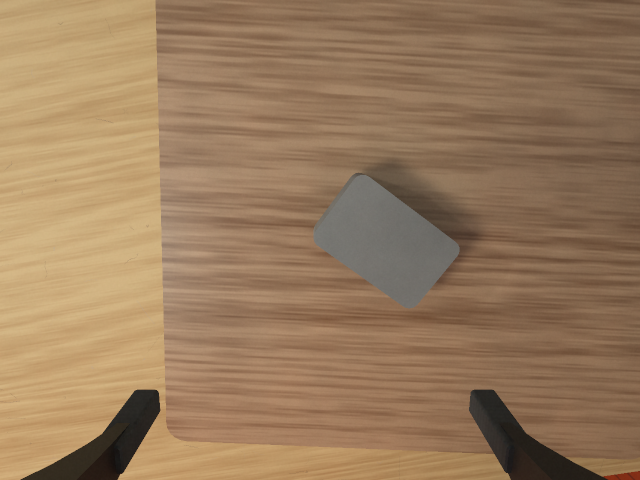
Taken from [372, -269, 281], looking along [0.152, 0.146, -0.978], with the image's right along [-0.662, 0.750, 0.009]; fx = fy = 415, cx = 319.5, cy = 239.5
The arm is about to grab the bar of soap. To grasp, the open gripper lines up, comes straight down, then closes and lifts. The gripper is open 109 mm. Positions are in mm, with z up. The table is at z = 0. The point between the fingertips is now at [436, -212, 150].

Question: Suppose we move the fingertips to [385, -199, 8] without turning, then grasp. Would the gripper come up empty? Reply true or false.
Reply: false

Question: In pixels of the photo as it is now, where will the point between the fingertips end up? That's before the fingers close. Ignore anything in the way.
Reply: [380, 236]
